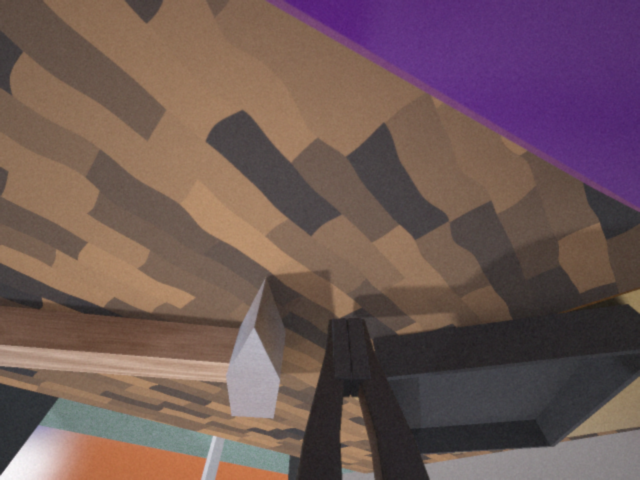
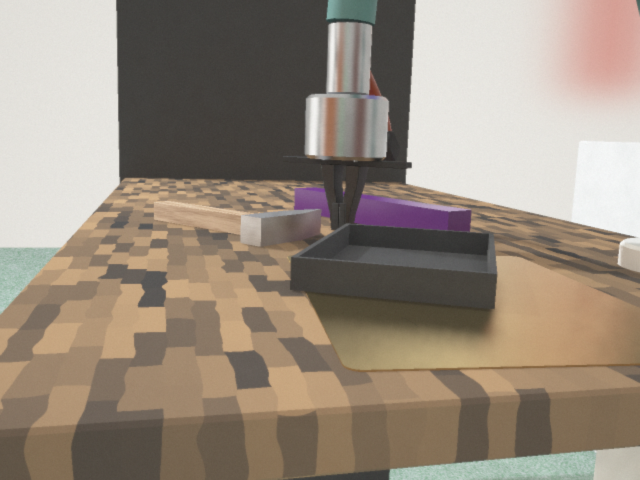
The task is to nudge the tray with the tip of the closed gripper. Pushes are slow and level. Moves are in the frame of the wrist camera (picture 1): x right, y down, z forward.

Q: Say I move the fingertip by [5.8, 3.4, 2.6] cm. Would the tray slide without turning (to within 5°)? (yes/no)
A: yes
